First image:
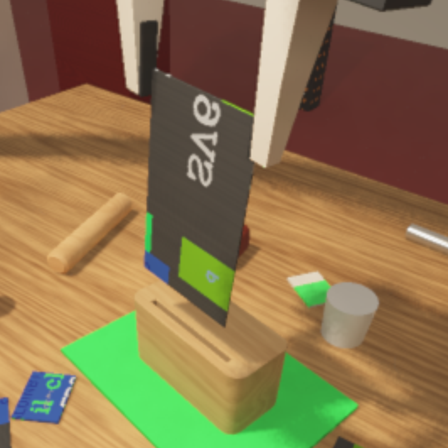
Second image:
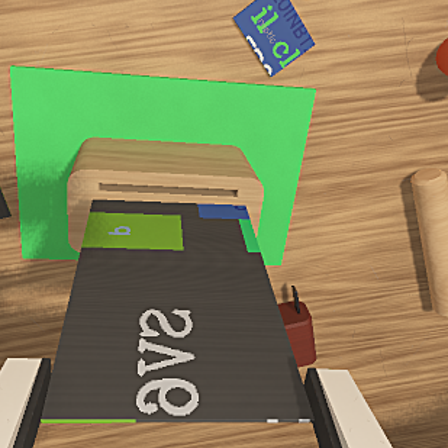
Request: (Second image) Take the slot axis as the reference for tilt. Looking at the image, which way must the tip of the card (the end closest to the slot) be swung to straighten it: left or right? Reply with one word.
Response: left
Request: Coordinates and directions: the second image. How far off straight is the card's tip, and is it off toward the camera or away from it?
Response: 5°, toward the camera
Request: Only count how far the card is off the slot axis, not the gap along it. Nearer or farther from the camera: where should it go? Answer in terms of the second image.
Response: farther
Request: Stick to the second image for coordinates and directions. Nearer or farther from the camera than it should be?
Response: nearer
